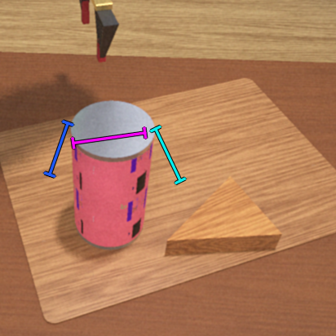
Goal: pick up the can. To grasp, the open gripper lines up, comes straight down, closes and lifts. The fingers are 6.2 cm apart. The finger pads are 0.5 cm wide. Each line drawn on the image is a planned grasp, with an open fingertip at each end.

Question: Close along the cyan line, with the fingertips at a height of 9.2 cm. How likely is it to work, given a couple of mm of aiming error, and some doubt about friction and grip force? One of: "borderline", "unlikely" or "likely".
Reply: unlikely
